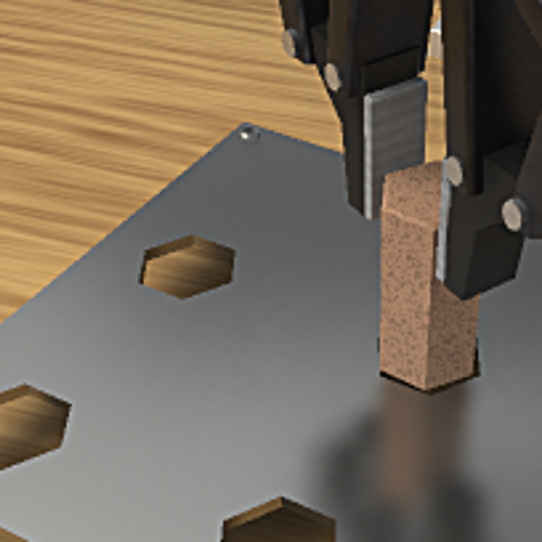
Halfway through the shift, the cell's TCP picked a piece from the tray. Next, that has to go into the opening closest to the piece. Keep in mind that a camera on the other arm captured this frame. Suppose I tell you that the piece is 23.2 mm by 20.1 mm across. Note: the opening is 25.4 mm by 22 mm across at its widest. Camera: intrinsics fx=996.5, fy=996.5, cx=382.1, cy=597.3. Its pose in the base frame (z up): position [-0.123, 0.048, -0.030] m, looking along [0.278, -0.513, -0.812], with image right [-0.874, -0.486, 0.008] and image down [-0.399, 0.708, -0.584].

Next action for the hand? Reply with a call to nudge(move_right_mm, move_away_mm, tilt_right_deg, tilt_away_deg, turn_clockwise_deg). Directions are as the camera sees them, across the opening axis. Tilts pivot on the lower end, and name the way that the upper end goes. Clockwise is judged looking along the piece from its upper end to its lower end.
nudge(0.4, 0.3, 0, 0, -5)
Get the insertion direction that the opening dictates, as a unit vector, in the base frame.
[0.00, 0.00, -1.00]
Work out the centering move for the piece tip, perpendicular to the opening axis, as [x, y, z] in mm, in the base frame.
[-0.2, -0.4, 0.0]
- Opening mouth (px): (428, 356)
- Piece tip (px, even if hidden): (427, 356)
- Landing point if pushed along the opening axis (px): (426, 357)
